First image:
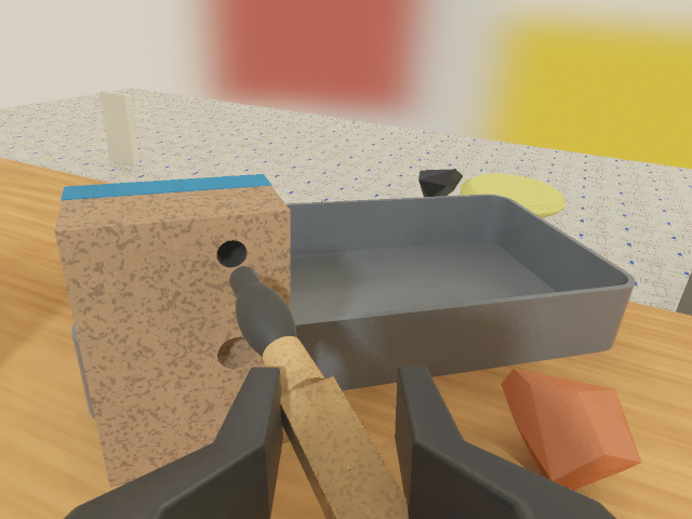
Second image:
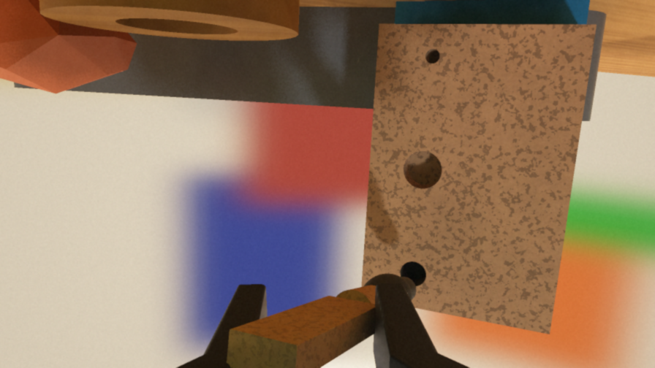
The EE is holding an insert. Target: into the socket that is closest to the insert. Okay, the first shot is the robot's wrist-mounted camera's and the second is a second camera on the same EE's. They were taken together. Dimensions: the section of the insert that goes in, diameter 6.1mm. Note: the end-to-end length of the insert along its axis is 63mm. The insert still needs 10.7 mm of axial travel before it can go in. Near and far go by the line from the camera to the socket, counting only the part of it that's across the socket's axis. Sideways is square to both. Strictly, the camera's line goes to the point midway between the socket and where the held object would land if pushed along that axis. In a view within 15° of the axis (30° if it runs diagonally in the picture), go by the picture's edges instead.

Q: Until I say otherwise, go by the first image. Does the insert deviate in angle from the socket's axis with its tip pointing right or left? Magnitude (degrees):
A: 3 degrees left
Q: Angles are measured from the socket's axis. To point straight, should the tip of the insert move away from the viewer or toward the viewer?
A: away
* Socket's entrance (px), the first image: (231, 254)
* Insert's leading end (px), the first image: (241, 275)
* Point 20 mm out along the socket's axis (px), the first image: (250, 296)
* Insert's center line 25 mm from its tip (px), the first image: (286, 359)
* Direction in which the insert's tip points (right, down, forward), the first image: [-0.46, -0.59, 0.66]
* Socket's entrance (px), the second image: (413, 274)
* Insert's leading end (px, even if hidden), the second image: (405, 288)
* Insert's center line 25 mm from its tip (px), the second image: (368, 305)
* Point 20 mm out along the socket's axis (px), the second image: (397, 303)
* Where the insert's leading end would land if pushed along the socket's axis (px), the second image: (413, 274)
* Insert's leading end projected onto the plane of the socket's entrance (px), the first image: (232, 254)
